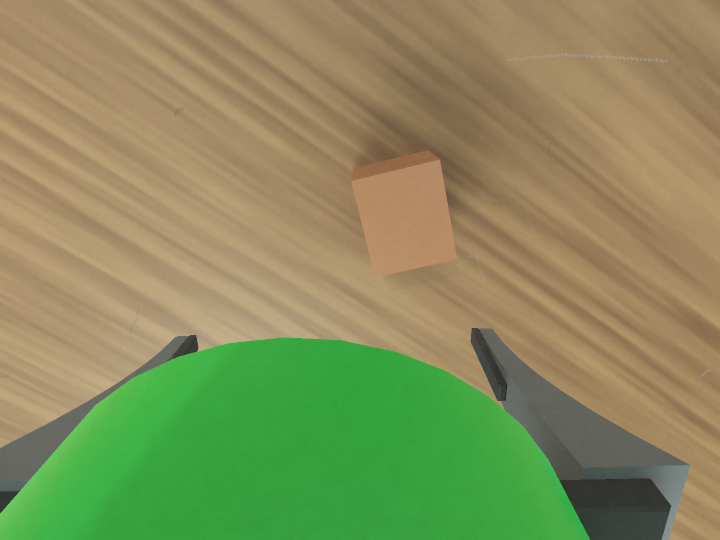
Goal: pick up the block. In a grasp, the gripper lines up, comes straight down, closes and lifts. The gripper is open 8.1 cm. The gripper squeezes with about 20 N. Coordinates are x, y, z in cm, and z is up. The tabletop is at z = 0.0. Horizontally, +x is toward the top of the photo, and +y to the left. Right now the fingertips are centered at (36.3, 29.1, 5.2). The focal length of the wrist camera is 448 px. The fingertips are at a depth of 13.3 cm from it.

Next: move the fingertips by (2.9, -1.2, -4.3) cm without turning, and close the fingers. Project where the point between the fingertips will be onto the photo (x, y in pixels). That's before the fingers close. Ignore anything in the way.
(372, 209)

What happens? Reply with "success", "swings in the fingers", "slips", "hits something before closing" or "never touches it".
success

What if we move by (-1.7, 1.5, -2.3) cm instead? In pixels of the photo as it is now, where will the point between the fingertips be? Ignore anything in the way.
(296, 346)

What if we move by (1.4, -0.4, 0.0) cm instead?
(346, 293)

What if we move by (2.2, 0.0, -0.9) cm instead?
(334, 259)

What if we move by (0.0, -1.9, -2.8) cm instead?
(390, 299)

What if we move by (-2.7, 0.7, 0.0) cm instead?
(314, 413)

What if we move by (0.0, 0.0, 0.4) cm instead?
(333, 345)

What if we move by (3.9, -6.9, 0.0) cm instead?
(591, 208)

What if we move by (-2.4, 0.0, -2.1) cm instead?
(338, 367)
